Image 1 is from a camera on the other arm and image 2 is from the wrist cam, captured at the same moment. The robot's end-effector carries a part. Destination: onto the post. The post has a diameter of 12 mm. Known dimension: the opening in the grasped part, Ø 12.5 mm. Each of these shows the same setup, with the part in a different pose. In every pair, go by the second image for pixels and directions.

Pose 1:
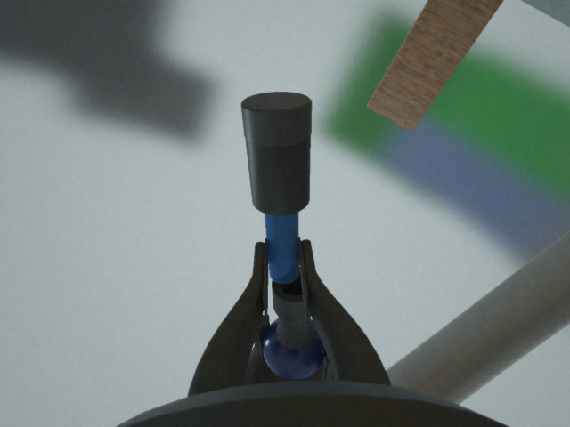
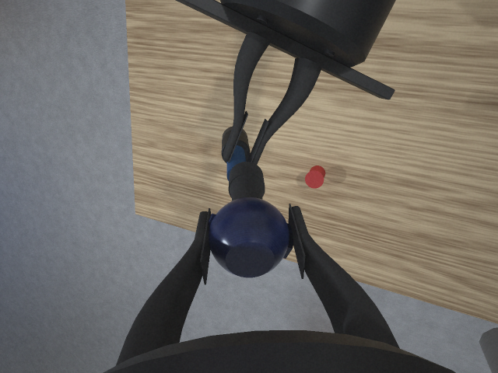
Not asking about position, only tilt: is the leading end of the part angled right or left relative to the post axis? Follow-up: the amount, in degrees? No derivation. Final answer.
2.4° right
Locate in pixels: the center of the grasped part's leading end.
(246, 176)

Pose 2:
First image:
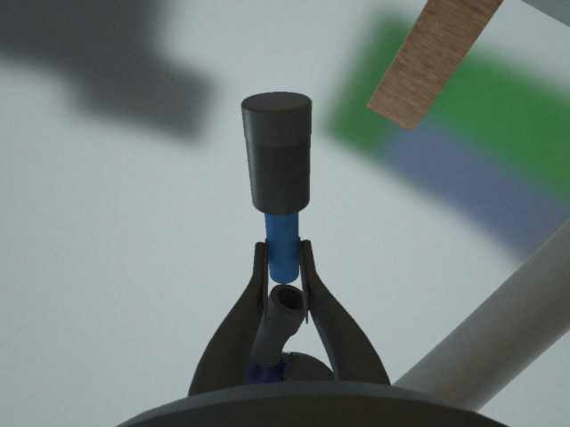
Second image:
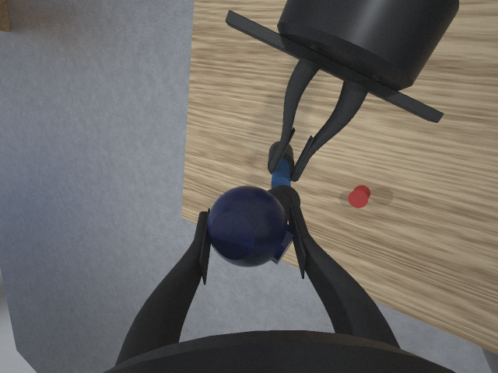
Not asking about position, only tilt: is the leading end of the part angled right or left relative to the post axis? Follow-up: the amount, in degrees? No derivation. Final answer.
17.4° right
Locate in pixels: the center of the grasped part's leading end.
(284, 201)

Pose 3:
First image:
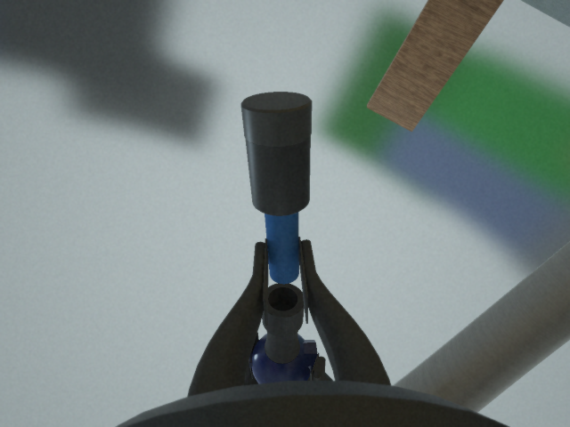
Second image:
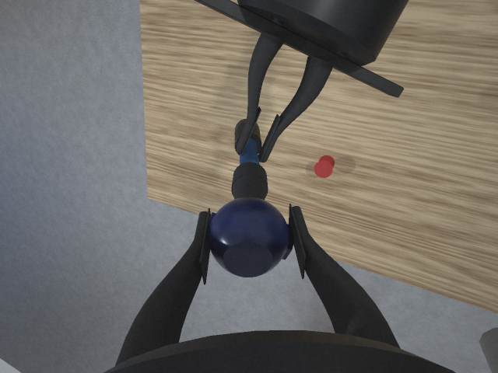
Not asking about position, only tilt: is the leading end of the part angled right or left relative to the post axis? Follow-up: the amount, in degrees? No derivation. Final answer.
2.6° right
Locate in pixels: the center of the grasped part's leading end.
(250, 177)

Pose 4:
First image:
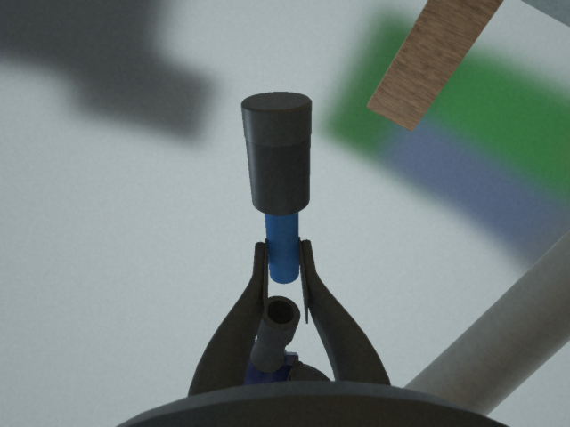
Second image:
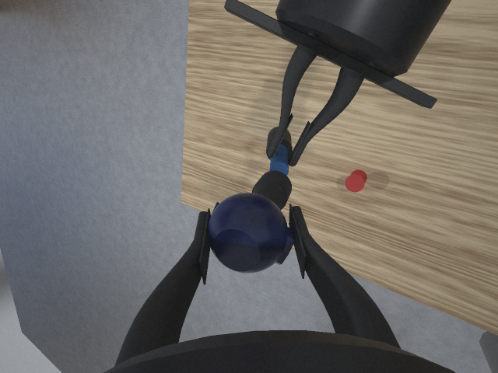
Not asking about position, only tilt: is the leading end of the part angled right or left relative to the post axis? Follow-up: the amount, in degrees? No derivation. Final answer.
12.0° right
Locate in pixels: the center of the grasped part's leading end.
(275, 186)
